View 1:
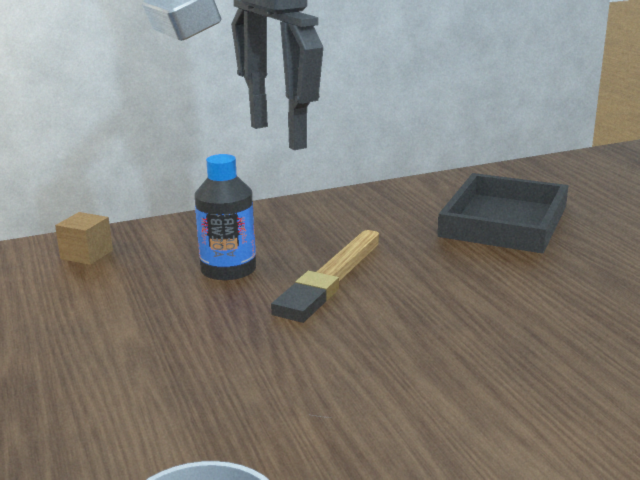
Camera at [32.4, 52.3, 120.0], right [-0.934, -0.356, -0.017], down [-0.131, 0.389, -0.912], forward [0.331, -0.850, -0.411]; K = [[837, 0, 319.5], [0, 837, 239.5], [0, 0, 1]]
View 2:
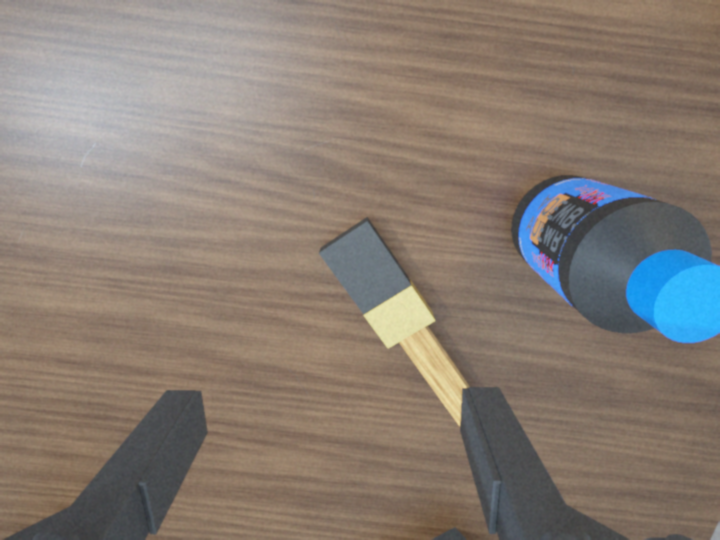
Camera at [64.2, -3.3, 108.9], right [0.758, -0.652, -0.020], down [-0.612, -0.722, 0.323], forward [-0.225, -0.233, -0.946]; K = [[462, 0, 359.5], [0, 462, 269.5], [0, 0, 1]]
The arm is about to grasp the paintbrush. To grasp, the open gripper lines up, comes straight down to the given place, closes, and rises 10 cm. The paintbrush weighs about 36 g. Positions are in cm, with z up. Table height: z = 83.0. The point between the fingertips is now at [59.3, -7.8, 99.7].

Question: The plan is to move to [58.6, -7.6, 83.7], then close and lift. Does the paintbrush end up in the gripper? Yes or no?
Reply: No

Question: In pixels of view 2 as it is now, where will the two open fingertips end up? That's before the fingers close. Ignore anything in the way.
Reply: [288, 242] and [394, 240]

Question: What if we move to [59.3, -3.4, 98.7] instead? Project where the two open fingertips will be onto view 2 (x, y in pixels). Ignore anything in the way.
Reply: [80, 262] and [336, 257]

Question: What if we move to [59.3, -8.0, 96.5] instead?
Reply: [245, 350] and [444, 347]

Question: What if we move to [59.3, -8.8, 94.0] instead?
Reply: [279, 331] and [447, 329]

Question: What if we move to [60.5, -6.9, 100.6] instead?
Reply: [197, 376] and [488, 373]

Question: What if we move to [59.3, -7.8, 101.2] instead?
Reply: [181, 454] and [474, 453]

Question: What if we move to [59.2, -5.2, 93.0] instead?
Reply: [212, 252] and [379, 249]

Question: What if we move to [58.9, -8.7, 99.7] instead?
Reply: [223, 443] and [472, 441]
